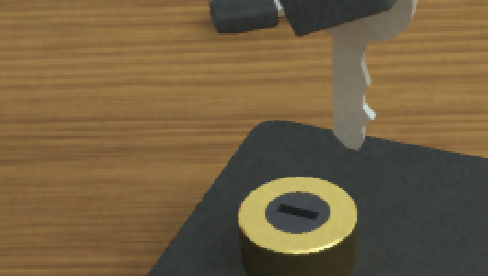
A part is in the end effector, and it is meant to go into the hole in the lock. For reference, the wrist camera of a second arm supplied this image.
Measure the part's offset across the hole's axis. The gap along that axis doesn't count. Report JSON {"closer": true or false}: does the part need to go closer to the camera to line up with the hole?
{"closer": false}
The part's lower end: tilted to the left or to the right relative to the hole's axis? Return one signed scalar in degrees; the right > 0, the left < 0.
0.0
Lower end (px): (354, 146)
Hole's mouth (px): (297, 212)
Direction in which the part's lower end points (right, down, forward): [0.04, 0.75, 0.66]
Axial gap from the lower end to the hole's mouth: 20.6 mm
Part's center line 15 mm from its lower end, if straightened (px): (355, 81)
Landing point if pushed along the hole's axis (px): (353, 225)
